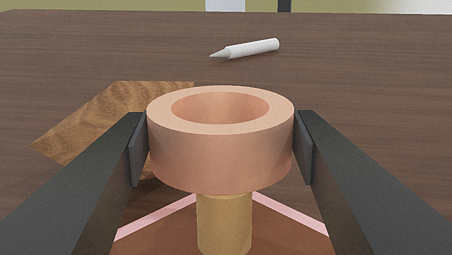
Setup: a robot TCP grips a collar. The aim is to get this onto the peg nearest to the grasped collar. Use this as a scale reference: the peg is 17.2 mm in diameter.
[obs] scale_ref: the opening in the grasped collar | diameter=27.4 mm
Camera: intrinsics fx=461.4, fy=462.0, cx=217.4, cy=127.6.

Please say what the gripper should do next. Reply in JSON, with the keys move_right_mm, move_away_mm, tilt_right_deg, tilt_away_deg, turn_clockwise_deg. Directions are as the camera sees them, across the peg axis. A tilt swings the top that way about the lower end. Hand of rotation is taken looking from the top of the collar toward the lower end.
{"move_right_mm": 0.9, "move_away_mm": 1.9, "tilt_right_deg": 0, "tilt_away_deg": 0, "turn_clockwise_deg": 0}
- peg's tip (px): (224, 184)
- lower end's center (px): (220, 160)
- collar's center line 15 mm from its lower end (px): (220, 112)
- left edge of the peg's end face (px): (195, 185)
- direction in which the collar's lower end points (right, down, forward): [0.01, 0.93, 0.37]
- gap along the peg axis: 9.1 mm
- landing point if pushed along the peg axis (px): (221, 187)
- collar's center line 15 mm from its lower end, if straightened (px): (220, 112)
